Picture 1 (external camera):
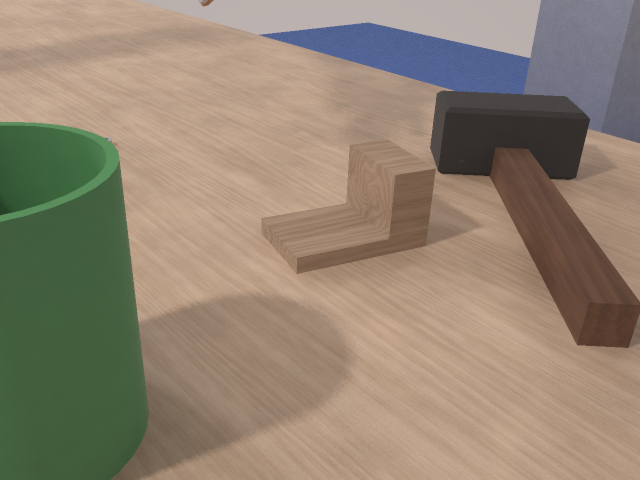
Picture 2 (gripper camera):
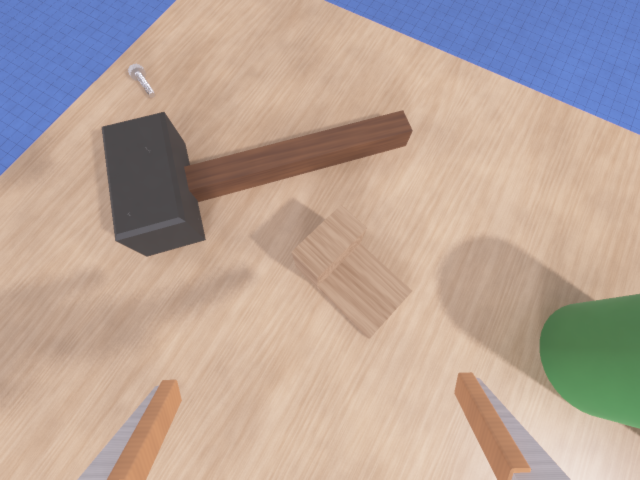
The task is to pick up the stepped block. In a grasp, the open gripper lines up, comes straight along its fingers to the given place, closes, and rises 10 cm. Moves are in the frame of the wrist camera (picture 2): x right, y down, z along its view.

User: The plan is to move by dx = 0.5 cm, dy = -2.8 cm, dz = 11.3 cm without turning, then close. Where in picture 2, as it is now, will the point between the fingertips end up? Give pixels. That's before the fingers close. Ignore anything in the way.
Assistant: [325, 274]

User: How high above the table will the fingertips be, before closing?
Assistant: 2.4 cm

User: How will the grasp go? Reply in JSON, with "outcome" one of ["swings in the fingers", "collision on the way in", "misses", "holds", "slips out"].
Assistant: {"outcome": "slips out"}
